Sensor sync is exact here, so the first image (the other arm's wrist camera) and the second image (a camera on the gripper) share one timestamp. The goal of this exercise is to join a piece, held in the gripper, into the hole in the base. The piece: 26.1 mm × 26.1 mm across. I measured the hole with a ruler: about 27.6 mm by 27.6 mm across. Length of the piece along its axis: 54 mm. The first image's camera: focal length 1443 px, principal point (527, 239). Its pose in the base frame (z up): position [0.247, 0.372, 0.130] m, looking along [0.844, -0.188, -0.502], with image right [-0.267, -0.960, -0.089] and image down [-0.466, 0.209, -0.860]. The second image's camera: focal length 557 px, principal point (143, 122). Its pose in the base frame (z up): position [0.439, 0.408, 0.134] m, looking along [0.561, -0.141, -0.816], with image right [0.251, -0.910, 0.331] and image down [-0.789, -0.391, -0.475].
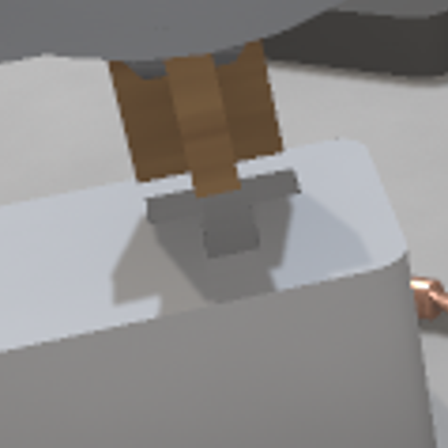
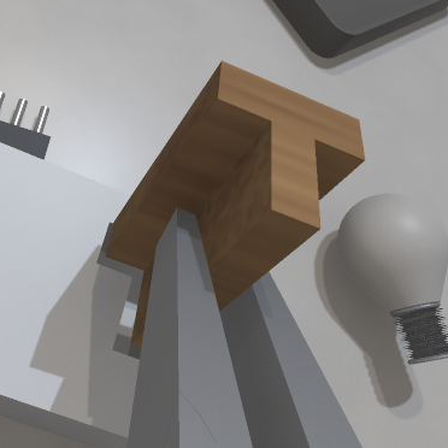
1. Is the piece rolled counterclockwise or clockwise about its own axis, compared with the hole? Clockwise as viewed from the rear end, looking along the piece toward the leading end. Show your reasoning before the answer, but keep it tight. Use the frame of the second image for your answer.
Across its leading end, its midline runs from (101, 272) to (210, 310)
Matched to the hole, that would run from (101, 270) to (210, 312)
So it's rolled about 2° counterclockwise
Answer: Counterclockwise
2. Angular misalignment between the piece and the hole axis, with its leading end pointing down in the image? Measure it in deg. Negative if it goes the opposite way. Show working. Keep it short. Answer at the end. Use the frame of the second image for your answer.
Leading end at (157, 291)
50 mm back along its center line: (280, 162)
If it were straight, that would be at (278, 212)
The difference has a component of 55.0 px up in the image
At about 6.22 px/mm, that's 55.0 / 6.22 = 8.8 mm
Its rear end leans asin(8.8 / 50) = 10° that way, so its leading end points down in the image
Answer: 10
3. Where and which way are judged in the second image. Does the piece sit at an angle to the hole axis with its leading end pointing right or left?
Left
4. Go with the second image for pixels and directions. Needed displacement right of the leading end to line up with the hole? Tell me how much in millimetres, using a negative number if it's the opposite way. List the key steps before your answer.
Leading end at (157, 291), hole at (147, 296)
Gap along the axis ≈ 9.5 mm
Pushed straight in, it lands at (142, 300)
Its miss has a component of 4.3 px left
Scale that way ≈ 4.07 px/mm
Offset = 4.3 / 4.07 = 1.1 mm
Answer: 1.1
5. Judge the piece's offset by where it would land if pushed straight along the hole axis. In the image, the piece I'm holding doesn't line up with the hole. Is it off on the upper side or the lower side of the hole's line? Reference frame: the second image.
lower
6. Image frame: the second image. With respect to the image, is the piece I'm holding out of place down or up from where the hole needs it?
down
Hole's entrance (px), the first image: (227, 216)
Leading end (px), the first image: (213, 173)
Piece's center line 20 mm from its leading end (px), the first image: (187, 61)
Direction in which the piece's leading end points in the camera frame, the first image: [0.14, 0.93, 0.34]
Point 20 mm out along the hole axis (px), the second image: (180, 274)
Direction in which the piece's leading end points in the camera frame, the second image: [-0.36, 0.61, 0.70]
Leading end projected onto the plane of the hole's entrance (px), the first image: (223, 221)
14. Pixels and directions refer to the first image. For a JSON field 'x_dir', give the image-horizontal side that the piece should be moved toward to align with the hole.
right
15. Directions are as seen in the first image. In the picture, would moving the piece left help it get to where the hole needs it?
No
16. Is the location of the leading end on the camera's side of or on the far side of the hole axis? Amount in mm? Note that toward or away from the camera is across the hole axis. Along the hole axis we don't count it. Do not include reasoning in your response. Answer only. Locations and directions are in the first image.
Camera's side, 1.4 mm
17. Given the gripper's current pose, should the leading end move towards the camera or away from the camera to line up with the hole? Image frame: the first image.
Away
